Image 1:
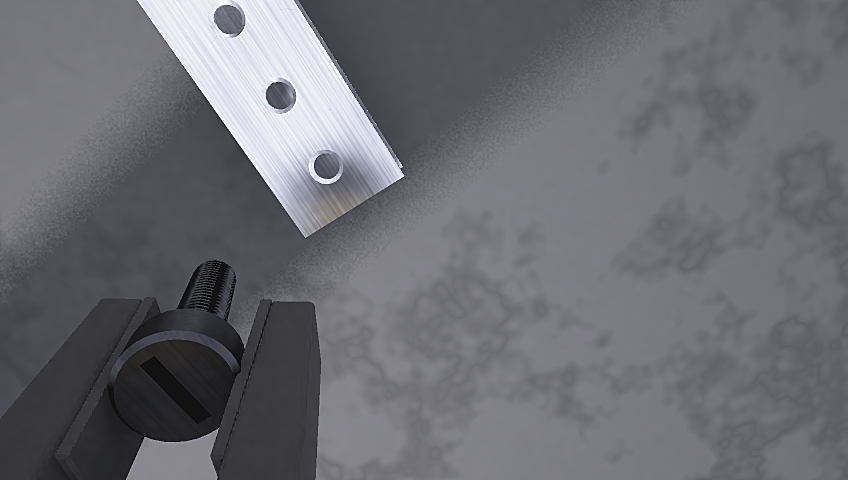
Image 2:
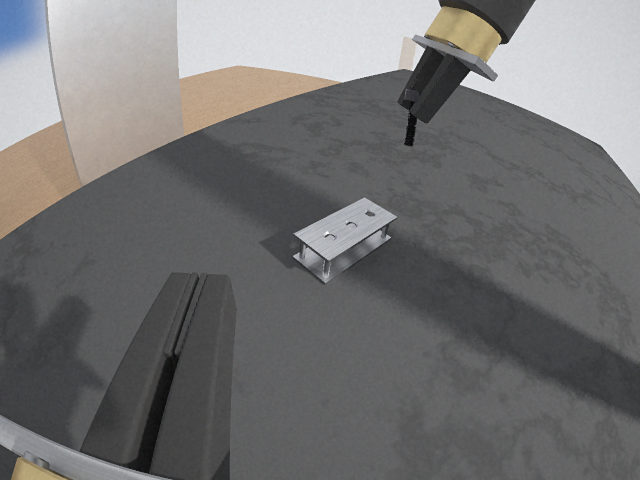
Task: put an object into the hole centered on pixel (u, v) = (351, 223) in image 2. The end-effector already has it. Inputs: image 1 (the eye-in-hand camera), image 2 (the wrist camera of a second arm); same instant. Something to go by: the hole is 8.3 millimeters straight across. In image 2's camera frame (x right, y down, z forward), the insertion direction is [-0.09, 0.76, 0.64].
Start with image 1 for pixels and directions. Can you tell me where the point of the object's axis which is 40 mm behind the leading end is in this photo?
(179, 383)
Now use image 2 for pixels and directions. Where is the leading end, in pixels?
(408, 145)
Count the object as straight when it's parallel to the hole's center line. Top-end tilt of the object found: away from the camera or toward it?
The top end is tilted 10.2° away from the camera.
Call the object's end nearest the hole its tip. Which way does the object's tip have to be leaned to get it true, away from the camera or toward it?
Away
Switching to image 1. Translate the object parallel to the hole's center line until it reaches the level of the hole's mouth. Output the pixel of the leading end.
(285, 206)
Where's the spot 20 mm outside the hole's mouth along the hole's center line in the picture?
(263, 95)
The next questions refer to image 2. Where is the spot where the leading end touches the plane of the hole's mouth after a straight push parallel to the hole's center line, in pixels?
(389, 221)
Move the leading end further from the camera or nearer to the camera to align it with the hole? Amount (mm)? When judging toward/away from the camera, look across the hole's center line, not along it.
Nearer, 16 mm
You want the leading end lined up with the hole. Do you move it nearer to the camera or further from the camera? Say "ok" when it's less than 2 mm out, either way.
Nearer
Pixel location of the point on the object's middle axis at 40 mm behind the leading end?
(415, 92)
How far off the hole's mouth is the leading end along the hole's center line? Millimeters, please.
72 mm
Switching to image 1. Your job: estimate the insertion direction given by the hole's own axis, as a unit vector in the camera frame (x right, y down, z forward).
[-0.06, -0.25, 0.97]
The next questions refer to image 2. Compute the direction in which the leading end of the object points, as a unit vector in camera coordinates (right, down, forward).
[-0.06, 0.87, 0.49]
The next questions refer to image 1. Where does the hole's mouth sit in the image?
(278, 95)
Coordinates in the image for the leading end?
(215, 278)
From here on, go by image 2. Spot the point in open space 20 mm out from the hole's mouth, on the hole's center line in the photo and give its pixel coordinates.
(355, 203)
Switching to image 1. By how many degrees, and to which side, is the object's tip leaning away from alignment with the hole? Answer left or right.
11.1 degrees, left
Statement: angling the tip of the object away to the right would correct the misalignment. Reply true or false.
true
